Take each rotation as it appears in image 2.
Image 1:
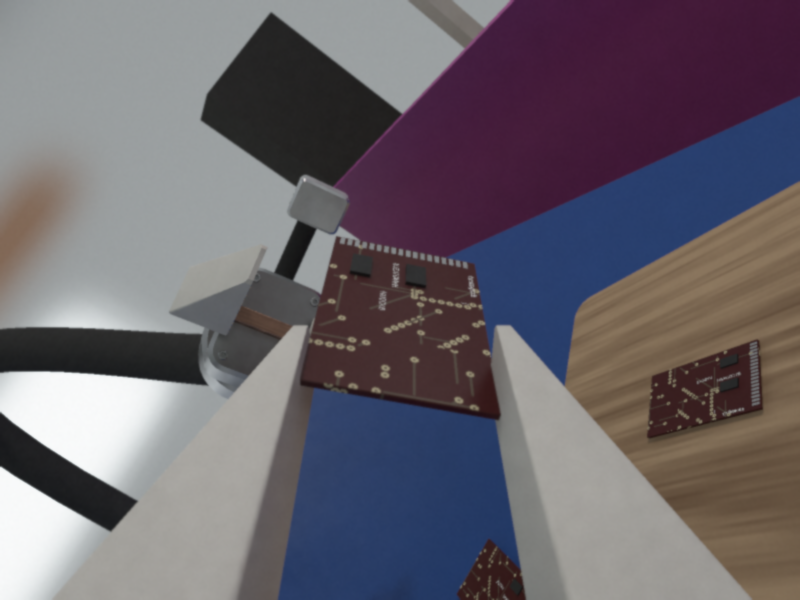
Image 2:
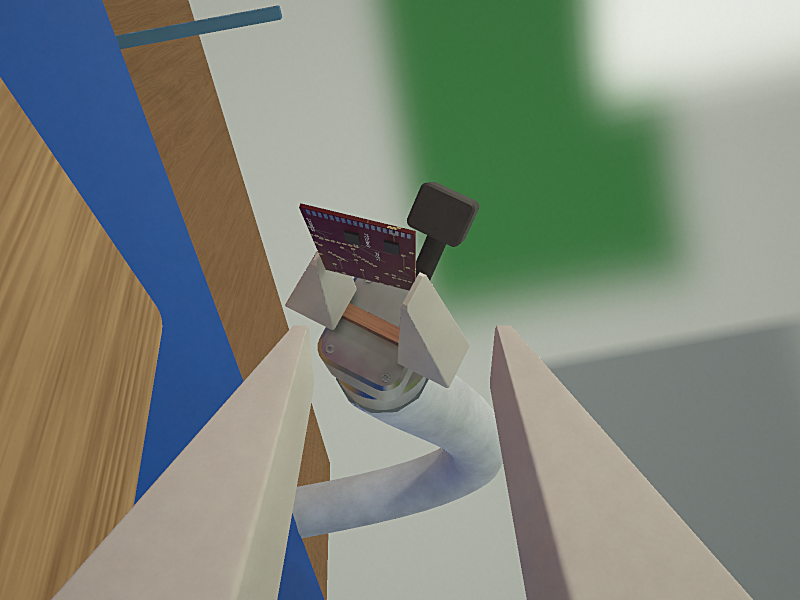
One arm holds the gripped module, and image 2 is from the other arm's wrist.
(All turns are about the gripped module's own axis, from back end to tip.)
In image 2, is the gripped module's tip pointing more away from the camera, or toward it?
Toward
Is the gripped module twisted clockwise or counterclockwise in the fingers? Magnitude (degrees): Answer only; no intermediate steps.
Counterclockwise, 12°
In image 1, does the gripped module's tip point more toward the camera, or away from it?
Away
